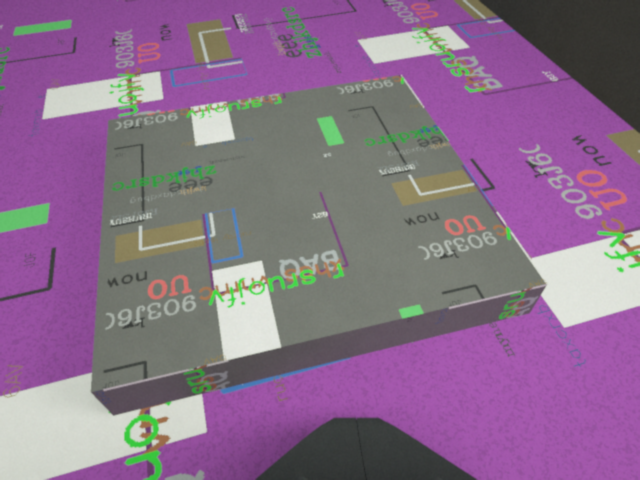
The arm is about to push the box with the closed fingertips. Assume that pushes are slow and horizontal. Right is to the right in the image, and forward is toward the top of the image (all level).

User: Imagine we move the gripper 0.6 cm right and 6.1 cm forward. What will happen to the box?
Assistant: It slides, and turns counterclockwise by about 5° (seen from above).
